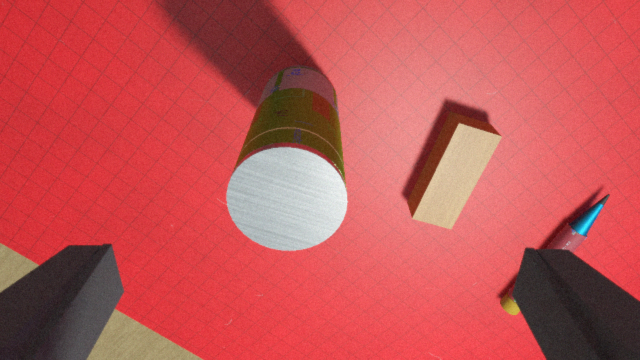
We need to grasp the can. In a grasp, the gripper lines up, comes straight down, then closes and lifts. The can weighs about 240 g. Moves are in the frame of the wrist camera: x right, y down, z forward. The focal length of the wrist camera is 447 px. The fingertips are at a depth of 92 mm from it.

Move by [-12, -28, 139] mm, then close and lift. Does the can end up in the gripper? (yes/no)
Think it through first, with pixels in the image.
Open fingertips: [216, 160] and [375, 162]
Their height above the table: 95 mm
Way in: clear.
The fingers overlap it by 39 mm from their tips.
Width at the pads: 52 mm
Once gripped, the pads press on it head-on.
Weight: about 240 g
Center of mass: [294, 141], 1 mm horizontally from the middle of where it's gripped
The pads can hold that.
Answer: yes

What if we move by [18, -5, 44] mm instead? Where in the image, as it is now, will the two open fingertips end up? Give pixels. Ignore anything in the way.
[241, 222] and [511, 224]
